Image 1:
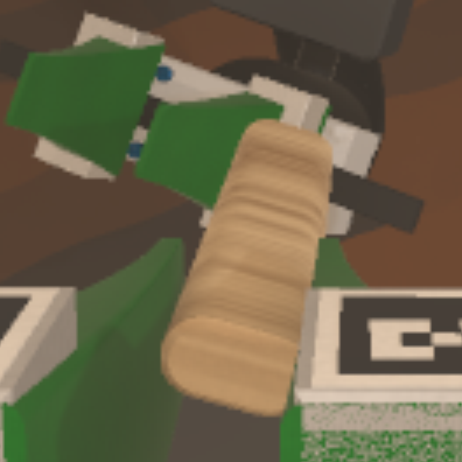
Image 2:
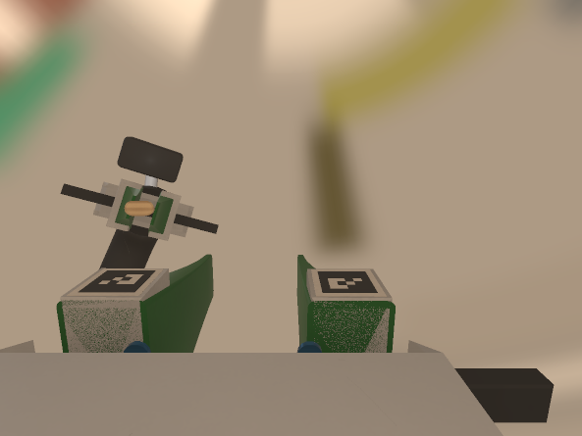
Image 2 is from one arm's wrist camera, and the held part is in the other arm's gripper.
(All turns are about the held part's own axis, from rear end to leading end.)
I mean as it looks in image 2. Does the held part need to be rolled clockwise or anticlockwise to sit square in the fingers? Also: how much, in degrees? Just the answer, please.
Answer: 16.6° clockwise

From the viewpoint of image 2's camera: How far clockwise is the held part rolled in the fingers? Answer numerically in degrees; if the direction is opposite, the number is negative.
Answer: -16.6
